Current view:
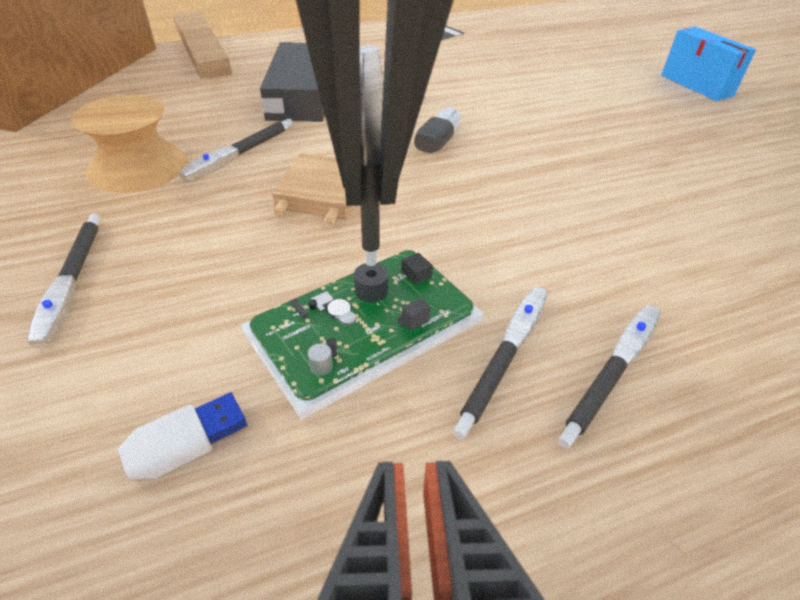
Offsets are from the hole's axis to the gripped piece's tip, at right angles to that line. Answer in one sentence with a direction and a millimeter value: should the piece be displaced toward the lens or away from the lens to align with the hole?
It should be displaced 1 mm toward the lens.
